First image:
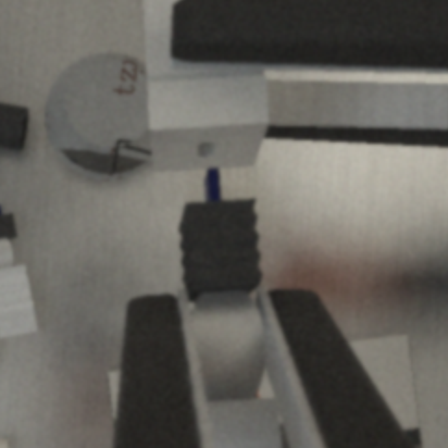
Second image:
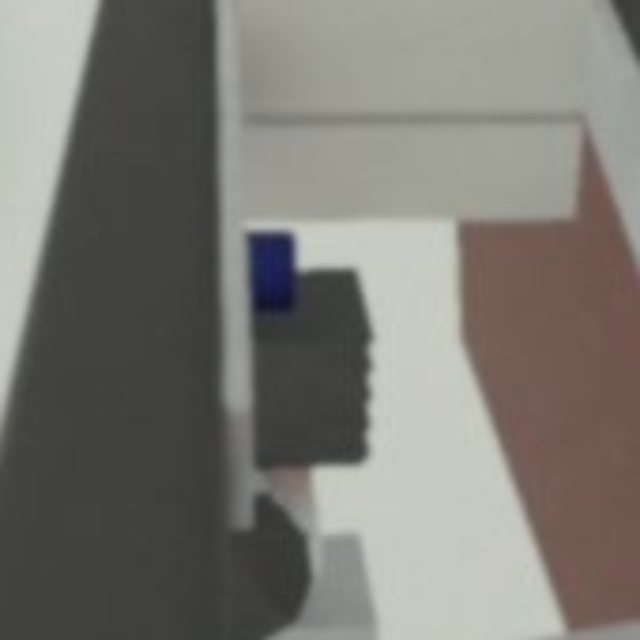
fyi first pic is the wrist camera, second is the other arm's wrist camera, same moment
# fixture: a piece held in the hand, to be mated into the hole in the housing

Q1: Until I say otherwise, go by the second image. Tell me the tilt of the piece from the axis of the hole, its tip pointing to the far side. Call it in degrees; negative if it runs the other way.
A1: +1
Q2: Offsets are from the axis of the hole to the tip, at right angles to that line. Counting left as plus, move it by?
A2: -9.0 mm
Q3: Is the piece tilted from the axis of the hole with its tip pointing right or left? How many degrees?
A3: 0°
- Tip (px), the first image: [211, 173]
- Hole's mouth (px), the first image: [205, 149]
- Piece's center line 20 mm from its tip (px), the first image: [223, 328]
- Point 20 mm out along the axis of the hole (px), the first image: [213, 290]
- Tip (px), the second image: [249, 236]
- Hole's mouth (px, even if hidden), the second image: [391, 154]
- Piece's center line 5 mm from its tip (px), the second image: [249, 300]
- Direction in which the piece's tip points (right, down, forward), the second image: [-0.02, -0.92, -0.38]
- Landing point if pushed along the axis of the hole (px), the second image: [249, 156]
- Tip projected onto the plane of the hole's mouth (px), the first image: [208, 128]
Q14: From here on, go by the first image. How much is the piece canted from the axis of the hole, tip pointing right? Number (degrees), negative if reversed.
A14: -1
